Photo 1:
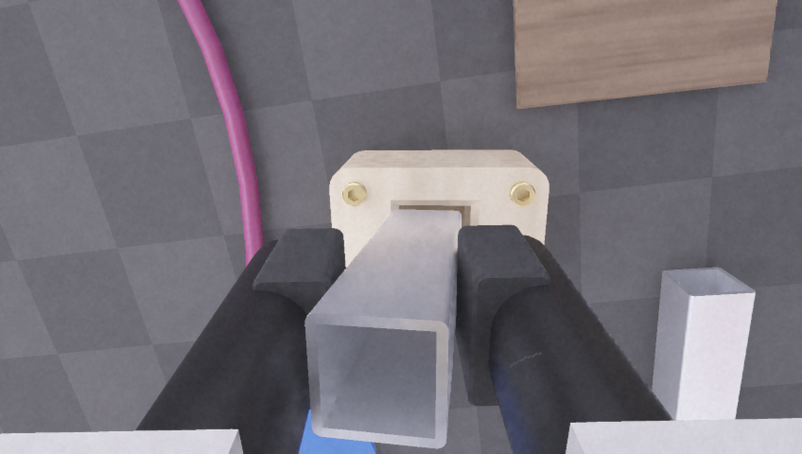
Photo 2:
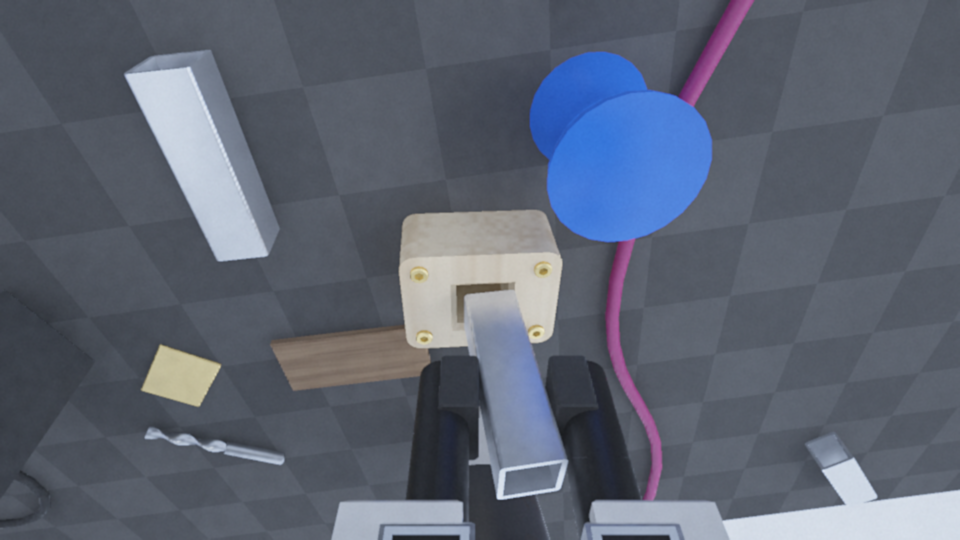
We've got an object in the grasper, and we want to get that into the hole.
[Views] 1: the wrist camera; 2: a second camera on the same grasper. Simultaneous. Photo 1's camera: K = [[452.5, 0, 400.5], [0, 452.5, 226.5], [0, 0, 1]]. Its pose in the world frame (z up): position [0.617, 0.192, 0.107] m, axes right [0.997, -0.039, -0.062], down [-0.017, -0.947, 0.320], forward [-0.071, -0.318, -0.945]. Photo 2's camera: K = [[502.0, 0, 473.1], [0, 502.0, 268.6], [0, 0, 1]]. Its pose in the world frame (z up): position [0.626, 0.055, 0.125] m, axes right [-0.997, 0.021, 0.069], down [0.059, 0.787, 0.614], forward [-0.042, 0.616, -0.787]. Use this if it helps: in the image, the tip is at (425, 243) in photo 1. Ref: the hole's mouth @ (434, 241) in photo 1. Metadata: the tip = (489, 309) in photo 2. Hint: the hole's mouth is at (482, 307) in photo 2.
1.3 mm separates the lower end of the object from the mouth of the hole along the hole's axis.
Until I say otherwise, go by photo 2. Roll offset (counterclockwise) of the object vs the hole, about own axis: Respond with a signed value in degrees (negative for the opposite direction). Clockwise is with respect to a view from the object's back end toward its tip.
0

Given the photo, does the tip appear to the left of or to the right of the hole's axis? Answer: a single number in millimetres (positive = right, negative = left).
1.9

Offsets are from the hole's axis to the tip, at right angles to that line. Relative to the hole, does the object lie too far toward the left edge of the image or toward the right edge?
It lies too far toward the right edge.

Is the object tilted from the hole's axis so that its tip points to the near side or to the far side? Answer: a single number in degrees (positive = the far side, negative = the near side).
-5

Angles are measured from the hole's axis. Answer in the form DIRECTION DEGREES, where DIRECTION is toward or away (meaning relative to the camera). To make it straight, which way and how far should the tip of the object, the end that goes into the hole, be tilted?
away 5

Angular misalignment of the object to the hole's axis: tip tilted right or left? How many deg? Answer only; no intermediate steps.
5° left

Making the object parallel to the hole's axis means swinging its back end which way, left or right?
left
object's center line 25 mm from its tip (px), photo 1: (410, 286)
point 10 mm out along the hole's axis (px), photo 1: (435, 259)
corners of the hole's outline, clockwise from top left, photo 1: (398, 207), (471, 207), (469, 274), (399, 273)
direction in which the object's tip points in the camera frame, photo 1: [0.15, -0.24, 0.96]
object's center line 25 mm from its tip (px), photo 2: (506, 379)
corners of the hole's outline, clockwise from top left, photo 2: (456, 288), (509, 286), (507, 324), (457, 326)
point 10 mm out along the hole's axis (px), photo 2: (485, 330)
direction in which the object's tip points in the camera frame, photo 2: [-0.16, -0.67, 0.73]
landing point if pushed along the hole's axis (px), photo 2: (488, 306)
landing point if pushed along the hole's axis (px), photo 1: (426, 241)
